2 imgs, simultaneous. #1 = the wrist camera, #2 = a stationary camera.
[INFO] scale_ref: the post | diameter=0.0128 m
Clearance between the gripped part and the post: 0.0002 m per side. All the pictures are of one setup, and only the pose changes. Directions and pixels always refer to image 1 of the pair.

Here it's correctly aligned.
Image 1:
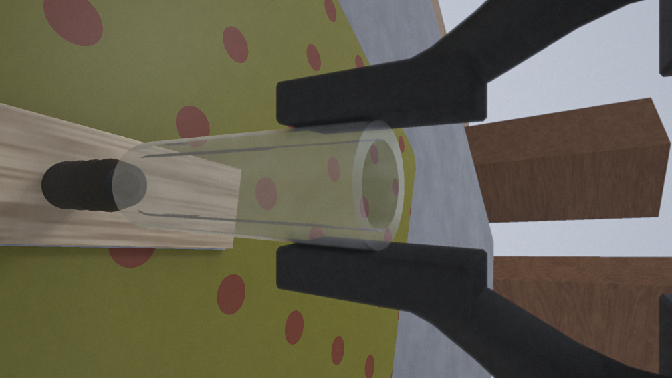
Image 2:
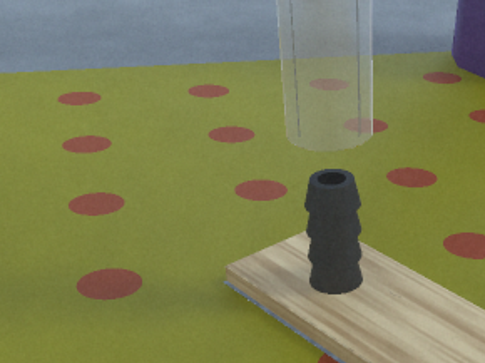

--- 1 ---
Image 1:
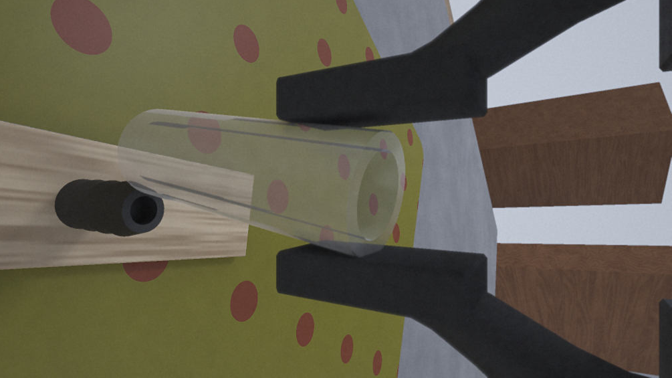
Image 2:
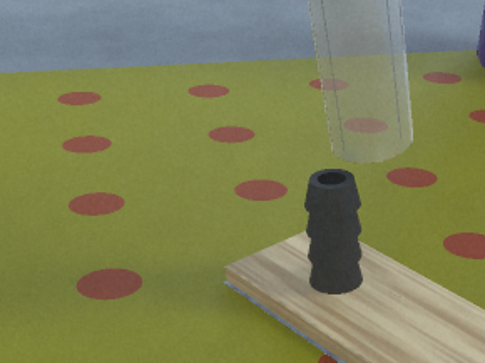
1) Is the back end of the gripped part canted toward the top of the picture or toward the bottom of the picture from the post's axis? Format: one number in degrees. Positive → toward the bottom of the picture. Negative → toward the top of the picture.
+8
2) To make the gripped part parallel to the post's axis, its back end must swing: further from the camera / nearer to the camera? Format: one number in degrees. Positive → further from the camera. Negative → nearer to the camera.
+1
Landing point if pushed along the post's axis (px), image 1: (148, 152)

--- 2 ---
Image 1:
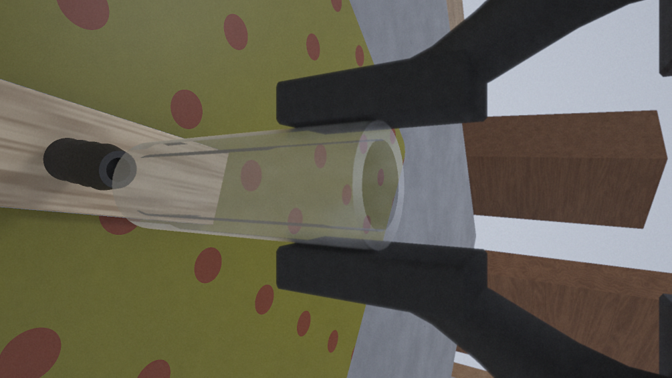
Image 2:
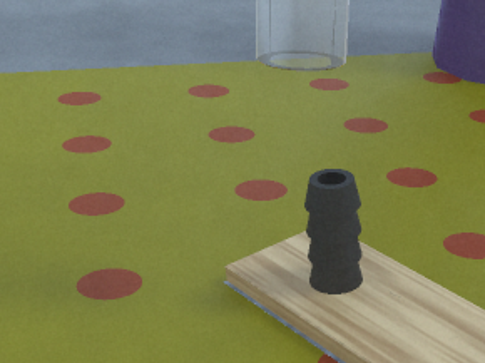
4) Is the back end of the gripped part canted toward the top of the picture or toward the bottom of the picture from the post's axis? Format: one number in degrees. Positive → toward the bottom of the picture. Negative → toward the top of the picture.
-8
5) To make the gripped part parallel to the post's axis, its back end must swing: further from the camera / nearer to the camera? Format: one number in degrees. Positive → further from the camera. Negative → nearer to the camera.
+2
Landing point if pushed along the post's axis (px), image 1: (92, 171)
